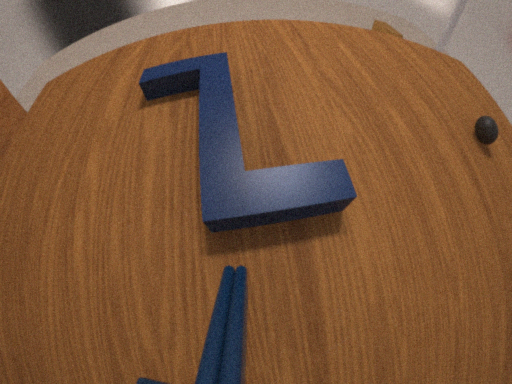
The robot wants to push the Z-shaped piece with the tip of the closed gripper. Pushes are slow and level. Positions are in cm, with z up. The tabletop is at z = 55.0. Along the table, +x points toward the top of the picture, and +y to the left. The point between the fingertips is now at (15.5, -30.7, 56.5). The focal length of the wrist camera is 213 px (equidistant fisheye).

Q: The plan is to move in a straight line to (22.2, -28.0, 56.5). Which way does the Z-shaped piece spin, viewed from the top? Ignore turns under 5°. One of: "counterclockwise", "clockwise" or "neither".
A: clockwise
